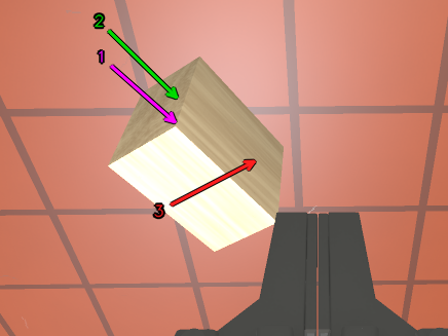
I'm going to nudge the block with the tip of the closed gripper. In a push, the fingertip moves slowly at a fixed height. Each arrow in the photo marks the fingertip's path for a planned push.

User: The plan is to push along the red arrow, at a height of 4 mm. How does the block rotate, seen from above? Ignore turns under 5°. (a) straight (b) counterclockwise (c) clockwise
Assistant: b
